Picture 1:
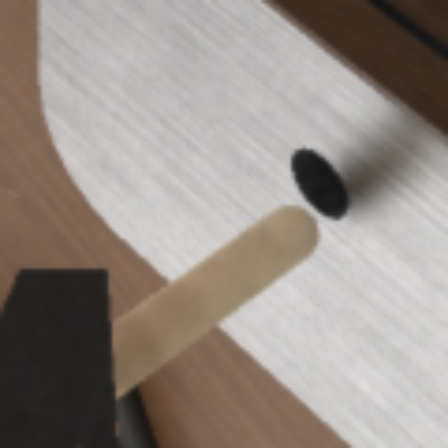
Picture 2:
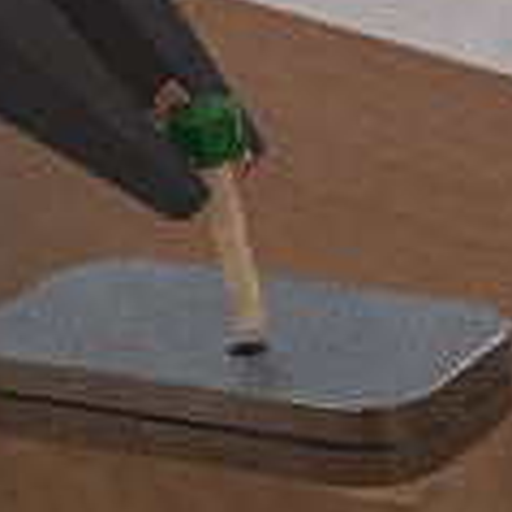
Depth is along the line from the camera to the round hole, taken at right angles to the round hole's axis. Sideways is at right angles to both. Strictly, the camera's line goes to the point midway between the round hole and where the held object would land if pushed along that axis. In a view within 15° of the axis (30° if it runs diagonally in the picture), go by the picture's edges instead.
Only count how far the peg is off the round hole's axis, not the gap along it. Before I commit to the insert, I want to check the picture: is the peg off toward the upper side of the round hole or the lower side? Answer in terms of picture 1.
It's off toward the lower side in the picture.

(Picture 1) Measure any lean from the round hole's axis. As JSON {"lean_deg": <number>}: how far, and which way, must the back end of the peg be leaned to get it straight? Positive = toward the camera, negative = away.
{"lean_deg": -4.8}

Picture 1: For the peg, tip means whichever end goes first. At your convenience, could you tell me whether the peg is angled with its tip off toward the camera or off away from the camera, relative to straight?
Away

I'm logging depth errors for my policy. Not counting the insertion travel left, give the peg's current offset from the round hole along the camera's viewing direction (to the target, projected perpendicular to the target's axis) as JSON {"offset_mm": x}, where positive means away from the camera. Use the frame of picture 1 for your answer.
{"offset_mm": 2.1}

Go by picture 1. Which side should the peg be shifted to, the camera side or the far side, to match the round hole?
The camera side, 2.1 mm.

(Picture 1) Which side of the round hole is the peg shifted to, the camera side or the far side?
The far side, 2.1 mm.
